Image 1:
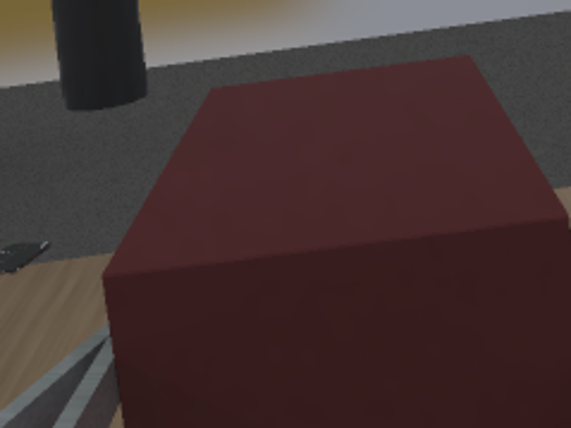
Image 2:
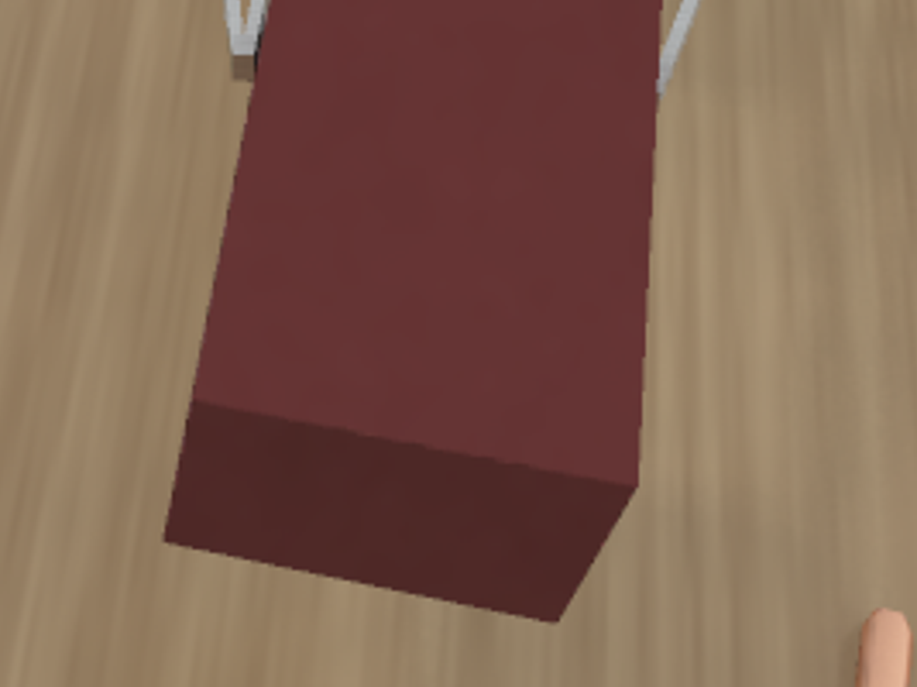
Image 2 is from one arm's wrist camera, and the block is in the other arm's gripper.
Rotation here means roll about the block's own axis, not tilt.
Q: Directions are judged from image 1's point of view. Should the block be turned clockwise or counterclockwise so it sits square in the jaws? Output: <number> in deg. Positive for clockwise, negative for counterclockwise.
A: 7
